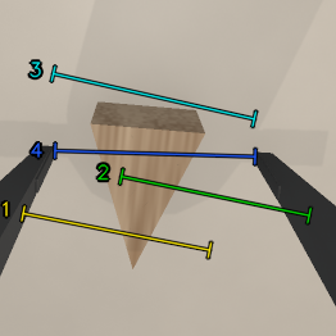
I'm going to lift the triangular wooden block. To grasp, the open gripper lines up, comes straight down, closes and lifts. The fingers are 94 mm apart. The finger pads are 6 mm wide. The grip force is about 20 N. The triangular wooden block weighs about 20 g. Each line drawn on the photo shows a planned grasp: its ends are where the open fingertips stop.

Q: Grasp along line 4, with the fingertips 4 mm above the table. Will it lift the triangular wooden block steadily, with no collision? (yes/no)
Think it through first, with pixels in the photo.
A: Open fingertips: [55, 150] and [255, 156]
Way in: clear.
The fingers overlap it by 17 mm from their tips.
Width at the pads: 32 mm
Once gripped, the pads press on it about 20° from head-on.
Weight: about 20 g
Center of mass: [142, 163], 1 mm horizontally from the middle of where it's gripped
The pads can hold that.
Answer: yes
